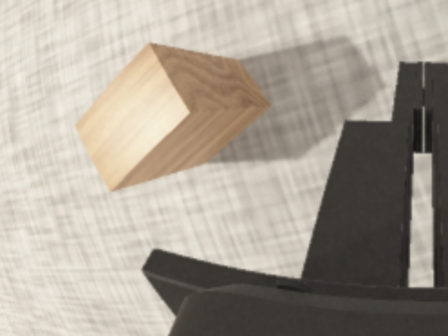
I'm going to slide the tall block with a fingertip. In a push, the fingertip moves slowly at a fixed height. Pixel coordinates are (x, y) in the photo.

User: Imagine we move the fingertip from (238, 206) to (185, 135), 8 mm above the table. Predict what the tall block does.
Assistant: It slides, and turns clockwise by about 40° (seen from above).

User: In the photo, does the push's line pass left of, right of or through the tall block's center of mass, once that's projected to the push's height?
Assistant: Left of it

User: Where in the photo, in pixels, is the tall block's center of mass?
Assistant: (180, 116)

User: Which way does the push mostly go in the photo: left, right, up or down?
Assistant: up
